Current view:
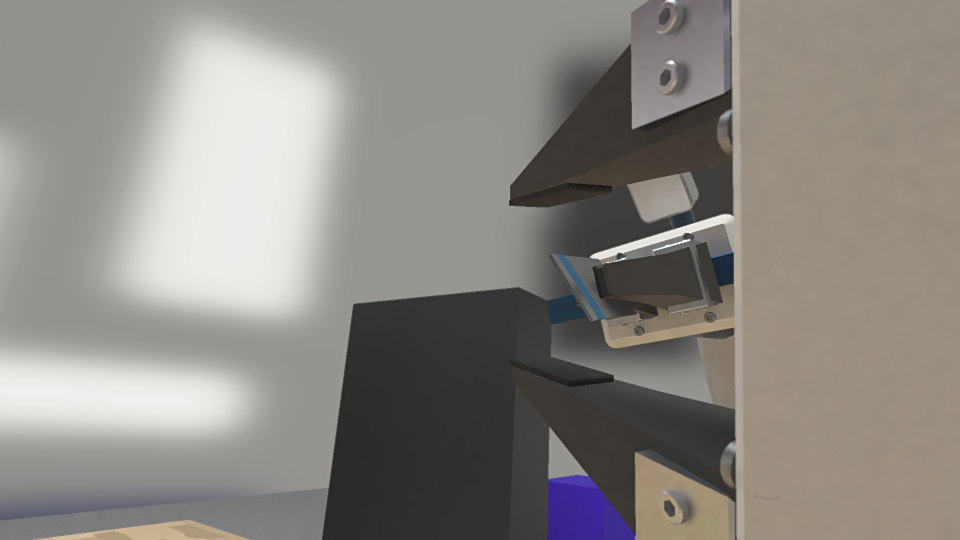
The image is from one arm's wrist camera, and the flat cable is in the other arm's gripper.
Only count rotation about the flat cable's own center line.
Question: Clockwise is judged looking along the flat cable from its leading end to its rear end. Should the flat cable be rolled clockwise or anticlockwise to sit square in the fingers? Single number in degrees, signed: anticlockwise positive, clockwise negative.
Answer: -21.8

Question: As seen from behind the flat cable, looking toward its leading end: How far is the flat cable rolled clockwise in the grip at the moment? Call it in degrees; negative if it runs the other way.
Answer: +21.8
